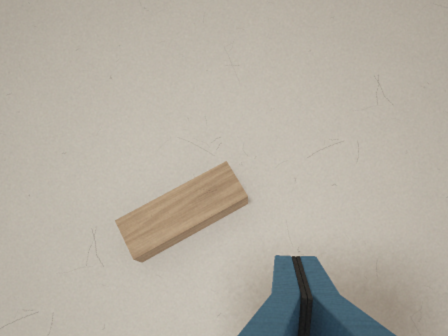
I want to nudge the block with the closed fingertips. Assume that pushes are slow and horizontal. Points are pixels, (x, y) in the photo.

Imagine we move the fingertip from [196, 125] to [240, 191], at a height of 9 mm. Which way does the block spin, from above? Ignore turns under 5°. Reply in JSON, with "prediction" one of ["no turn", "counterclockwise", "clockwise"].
{"prediction": "clockwise"}
